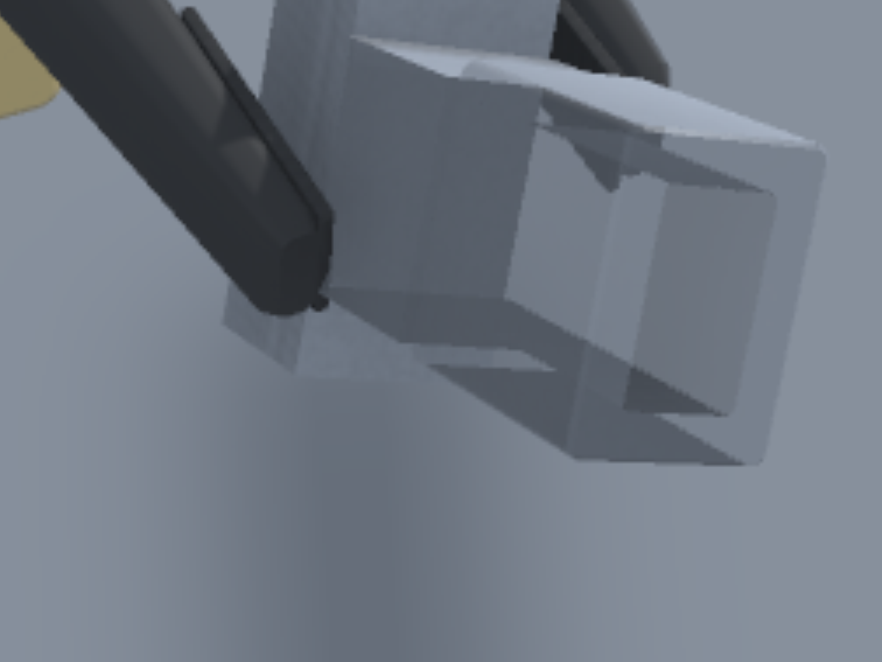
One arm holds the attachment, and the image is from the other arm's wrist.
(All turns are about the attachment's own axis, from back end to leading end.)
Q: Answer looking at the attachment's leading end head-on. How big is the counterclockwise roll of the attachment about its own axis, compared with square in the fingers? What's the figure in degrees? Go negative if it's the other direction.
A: -25.4
